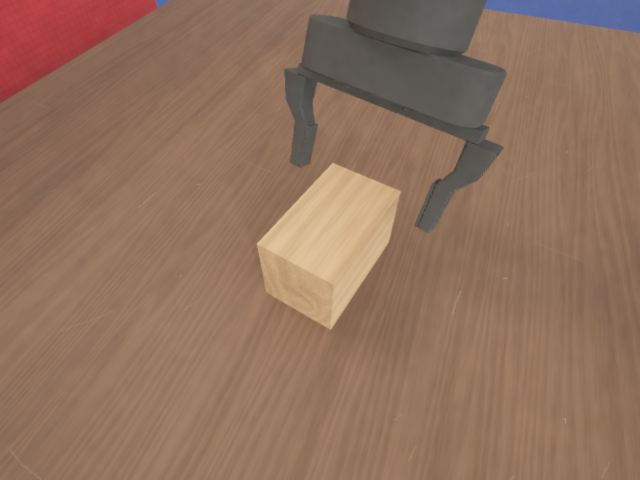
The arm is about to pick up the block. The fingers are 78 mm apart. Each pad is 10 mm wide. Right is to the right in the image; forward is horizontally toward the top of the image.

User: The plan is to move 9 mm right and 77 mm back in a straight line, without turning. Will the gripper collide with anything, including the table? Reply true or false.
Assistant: true
